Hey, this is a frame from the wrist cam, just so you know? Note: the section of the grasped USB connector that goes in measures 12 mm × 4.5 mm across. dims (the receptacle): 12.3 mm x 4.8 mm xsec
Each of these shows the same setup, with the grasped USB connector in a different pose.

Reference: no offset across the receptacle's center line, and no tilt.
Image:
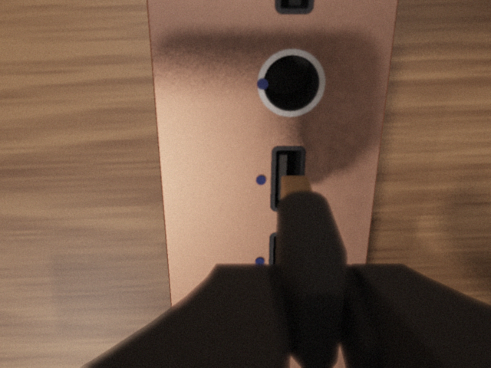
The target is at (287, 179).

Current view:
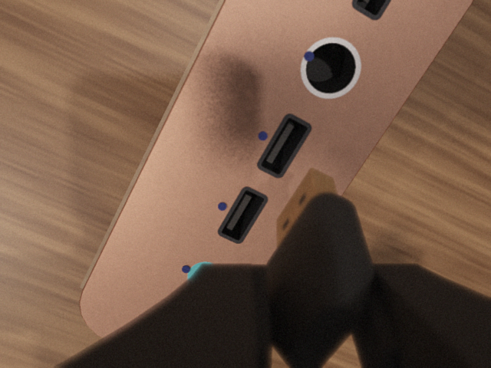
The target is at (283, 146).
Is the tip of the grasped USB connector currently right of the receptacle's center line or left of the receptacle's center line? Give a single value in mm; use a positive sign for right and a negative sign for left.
0.8
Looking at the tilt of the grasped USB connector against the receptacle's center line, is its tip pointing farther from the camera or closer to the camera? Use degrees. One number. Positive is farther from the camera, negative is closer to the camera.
-5
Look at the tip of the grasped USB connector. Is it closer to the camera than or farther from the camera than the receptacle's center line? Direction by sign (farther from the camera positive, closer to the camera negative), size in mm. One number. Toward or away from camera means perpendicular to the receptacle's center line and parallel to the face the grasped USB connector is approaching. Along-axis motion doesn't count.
2.2
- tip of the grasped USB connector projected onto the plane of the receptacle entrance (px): (290, 154)

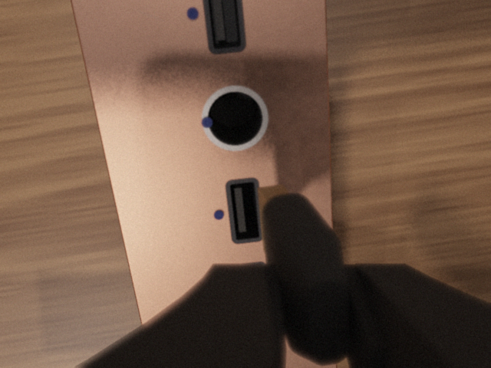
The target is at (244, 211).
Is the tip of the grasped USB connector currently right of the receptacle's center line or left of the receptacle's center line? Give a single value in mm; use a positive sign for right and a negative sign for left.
4.8
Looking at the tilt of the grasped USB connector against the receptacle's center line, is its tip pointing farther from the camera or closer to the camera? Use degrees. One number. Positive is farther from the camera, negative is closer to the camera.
2
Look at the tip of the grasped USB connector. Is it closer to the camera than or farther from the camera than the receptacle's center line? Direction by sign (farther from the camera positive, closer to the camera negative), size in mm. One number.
-2.9
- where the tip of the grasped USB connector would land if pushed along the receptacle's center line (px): (266, 193)

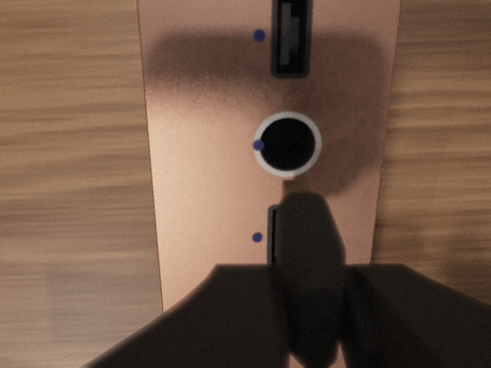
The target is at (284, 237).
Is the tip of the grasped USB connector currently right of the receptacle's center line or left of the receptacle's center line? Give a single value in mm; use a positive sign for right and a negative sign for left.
2.7
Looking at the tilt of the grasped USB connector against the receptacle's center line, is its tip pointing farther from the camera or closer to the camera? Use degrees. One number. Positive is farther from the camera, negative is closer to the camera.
1
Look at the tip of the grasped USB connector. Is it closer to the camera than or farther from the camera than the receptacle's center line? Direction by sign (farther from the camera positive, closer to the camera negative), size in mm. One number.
-8.7
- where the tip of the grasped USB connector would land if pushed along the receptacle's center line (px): (290, 195)

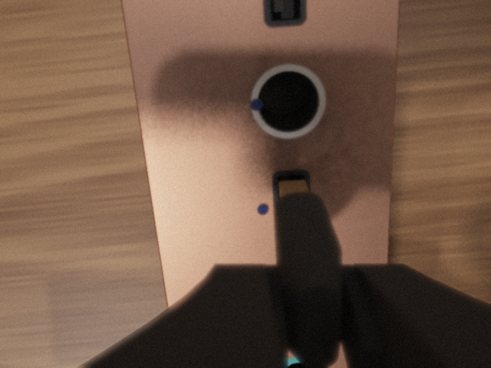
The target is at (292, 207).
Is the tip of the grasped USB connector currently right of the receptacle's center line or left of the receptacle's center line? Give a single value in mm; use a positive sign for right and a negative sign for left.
0.0
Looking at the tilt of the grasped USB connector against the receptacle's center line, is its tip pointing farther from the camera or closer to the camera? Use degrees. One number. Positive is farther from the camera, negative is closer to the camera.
0
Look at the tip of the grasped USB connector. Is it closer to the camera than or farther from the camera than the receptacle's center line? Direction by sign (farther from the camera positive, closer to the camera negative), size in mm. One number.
0.0
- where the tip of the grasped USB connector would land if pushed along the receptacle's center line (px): (292, 207)

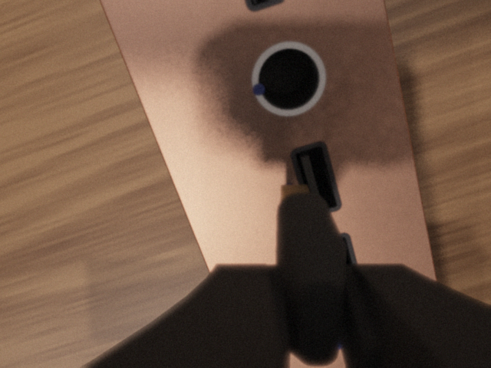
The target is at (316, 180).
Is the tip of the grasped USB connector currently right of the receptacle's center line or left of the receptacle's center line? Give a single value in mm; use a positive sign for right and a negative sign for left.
-5.8
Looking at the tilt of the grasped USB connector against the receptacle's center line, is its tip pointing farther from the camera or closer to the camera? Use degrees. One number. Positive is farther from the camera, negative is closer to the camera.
4
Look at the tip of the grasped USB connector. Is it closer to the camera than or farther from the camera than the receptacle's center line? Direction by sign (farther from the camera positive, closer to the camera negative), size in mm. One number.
3.3
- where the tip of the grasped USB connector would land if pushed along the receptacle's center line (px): (290, 204)
